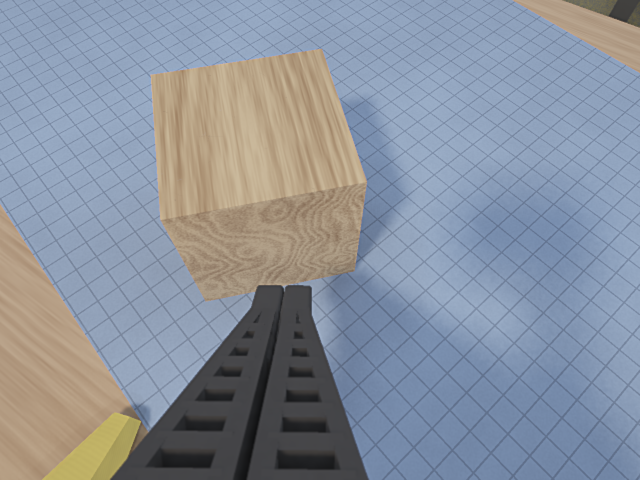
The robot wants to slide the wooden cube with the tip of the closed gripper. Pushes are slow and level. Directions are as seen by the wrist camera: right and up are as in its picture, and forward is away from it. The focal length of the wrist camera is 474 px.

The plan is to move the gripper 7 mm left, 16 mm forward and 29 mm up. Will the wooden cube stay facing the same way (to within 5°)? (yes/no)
yes

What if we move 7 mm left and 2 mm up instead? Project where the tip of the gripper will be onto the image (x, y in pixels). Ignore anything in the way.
(256, 293)

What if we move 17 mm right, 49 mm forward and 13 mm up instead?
(341, 249)

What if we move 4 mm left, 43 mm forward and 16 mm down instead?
(282, 332)

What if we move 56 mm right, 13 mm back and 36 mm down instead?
(521, 465)
